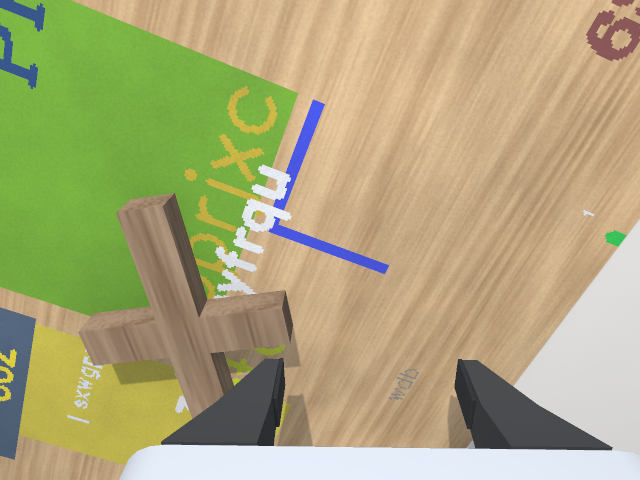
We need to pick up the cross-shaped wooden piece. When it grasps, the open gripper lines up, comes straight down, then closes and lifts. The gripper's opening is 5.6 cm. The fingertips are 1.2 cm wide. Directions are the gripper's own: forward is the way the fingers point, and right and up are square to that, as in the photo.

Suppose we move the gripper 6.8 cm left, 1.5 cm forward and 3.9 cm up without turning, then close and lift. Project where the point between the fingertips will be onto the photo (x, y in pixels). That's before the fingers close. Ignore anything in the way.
(161, 247)

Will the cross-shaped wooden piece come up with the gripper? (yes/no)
yes

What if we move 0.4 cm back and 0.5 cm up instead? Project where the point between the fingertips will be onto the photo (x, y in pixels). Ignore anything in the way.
(370, 369)

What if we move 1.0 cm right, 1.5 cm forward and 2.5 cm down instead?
(392, 397)
